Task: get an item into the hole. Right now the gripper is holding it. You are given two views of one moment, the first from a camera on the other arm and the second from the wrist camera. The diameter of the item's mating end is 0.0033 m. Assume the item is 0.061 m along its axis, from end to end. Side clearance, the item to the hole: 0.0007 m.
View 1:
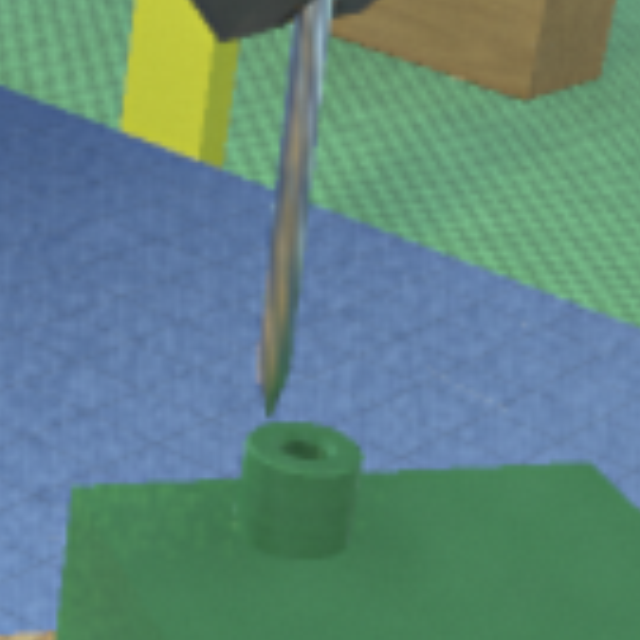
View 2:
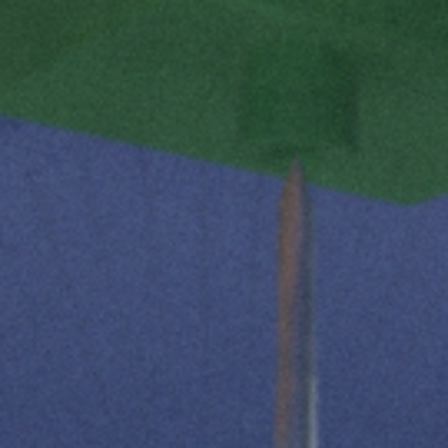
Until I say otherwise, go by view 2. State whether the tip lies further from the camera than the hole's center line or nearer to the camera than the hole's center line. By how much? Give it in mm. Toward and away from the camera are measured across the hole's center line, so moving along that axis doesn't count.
Nearer, 4.4 mm
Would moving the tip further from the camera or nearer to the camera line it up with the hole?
Further
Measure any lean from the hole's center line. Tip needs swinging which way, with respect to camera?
Toward the camera.
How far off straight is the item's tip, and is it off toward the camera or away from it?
3.2°, away from the camera
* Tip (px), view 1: (268, 417)
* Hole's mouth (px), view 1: (305, 445)
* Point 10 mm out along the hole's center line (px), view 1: (320, 348)
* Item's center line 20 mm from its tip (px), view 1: (290, 215)
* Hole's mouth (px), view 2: (296, 156)
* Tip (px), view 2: (295, 155)
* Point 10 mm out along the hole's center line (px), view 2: (293, 261)
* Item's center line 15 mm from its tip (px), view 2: (295, 316)
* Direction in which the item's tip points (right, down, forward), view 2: [0.00, -0.91, 0.42]
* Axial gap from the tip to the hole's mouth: 1.3 mm
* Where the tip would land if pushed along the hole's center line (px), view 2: (295, 141)
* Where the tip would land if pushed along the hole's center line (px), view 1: (266, 429)
